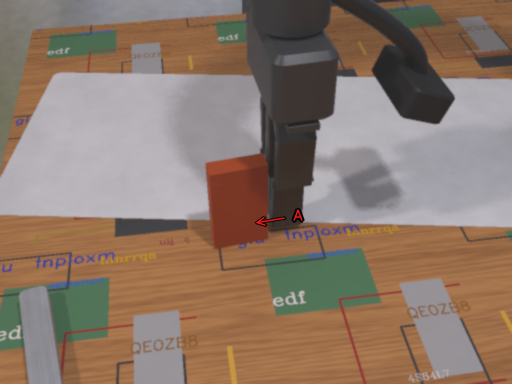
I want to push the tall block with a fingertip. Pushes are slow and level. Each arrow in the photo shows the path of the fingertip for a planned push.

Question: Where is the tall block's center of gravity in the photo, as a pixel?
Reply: [238, 202]
